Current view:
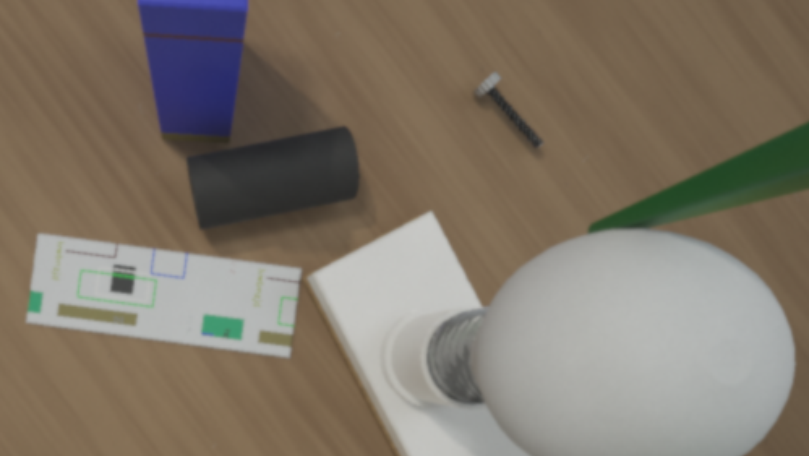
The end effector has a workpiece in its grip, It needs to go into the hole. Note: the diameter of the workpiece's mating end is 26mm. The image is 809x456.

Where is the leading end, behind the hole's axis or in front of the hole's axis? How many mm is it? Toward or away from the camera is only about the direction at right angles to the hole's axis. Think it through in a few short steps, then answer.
Leading end at (472, 355), hole at (472, 357)
Gap along the axis ≈ 5.4 mm
Pushed straight in, it lands at (464, 355)
Its miss has a component of 8.9 px toward the viewer
Scale that way ≈ 3.46 px/mm
Offset = 8.9 / 3.46 = 2.6 mm
So: 2.6 mm in front
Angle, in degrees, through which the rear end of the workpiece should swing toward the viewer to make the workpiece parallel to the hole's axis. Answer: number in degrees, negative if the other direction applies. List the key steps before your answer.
If it were straight, the workpiece would be seen about 25° from end-on
It's seen about 26° from end-on
Its rear end leans 26 - 25 = 1° away from the viewer, so its leading end points toward the viewer
So: 1
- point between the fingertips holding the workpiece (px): (591, 358)
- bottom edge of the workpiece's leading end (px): (472, 397)
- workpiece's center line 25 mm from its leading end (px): (523, 356)
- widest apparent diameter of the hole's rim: 93 px
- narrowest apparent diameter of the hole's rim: 92 px
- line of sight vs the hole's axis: 25°
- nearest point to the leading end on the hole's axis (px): (481, 358)
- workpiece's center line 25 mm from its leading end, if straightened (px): (521, 355)
